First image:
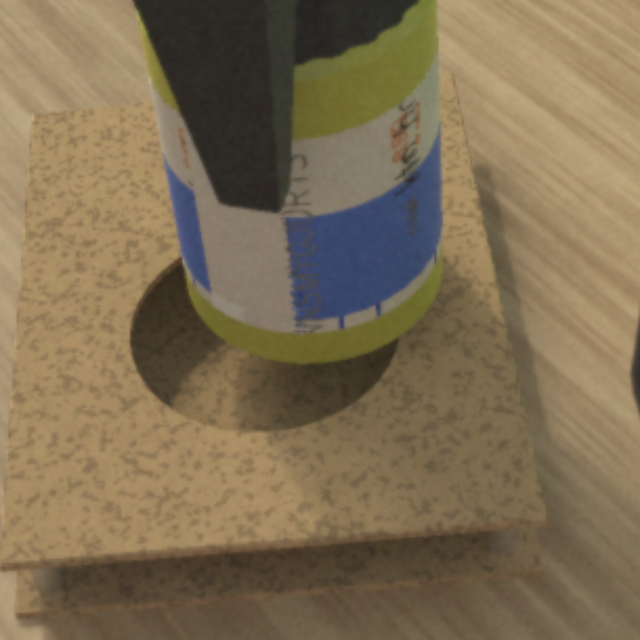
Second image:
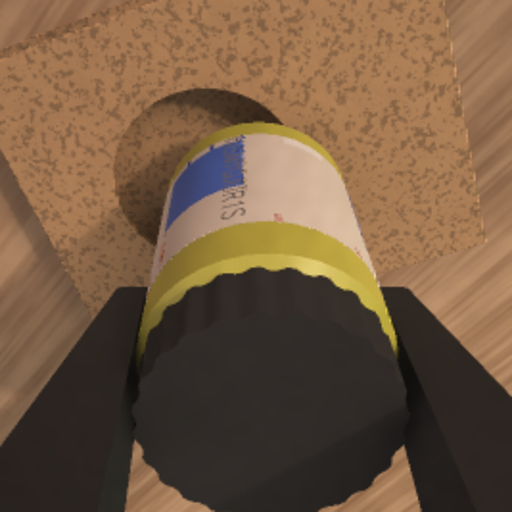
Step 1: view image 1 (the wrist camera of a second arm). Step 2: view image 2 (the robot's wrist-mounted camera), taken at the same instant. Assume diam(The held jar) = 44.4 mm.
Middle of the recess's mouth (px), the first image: [264, 325]
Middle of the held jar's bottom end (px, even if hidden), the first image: [314, 273]
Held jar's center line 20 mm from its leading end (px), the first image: [306, 190]
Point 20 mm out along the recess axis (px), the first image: [254, 243]
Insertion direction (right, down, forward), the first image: [0.10, 0.70, 0.70]
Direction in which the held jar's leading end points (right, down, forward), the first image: [0.11, 0.70, 0.71]
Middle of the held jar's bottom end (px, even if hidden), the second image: [256, 205]
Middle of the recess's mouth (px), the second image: [207, 181]
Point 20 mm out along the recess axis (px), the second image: [205, 218]
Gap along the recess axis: 1.9 mm
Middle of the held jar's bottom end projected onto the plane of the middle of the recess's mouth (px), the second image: [255, 202]
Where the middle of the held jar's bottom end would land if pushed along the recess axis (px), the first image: [315, 280]

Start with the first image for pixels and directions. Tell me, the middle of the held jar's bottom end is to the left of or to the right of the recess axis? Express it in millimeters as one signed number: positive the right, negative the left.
+9.6

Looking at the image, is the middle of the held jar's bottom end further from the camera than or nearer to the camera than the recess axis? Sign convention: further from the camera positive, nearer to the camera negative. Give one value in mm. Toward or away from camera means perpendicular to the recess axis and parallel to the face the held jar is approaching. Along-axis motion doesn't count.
+9.3
